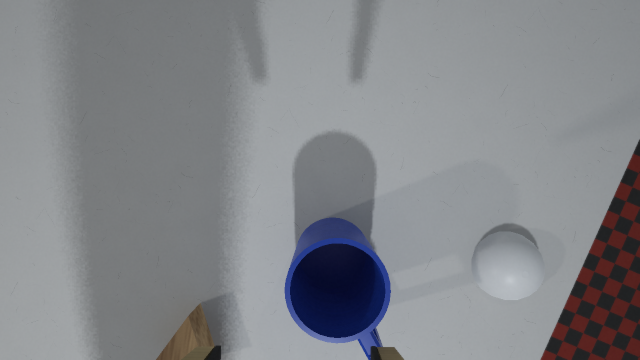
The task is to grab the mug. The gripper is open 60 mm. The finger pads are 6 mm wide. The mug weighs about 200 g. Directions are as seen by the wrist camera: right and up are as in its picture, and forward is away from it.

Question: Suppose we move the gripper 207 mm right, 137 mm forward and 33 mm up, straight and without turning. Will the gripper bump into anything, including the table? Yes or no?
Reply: No

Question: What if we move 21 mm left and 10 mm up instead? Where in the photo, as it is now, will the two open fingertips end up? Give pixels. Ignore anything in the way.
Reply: (169, 326) and (318, 327)
